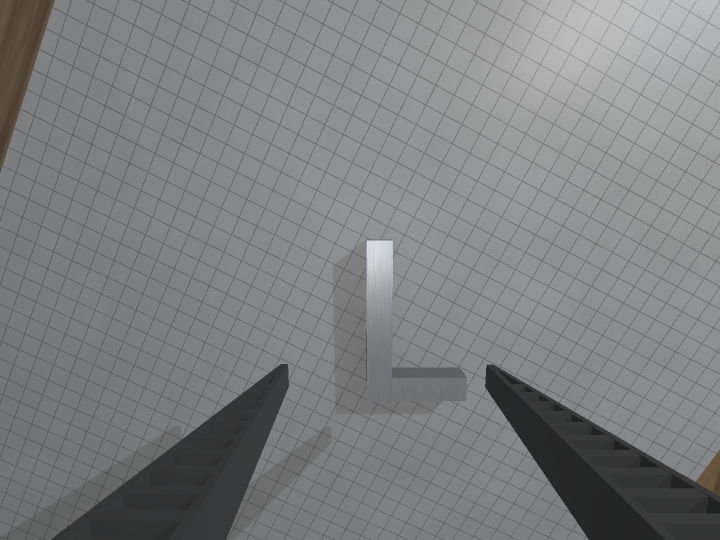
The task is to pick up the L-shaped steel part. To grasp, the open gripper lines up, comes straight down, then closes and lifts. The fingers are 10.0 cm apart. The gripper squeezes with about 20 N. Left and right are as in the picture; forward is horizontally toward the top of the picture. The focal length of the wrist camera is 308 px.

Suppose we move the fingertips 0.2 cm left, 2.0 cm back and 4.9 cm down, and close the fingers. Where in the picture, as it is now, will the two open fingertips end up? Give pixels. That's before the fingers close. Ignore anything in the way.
[304, 367] and [452, 368]

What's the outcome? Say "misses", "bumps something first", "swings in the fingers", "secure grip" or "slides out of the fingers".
bumps something first
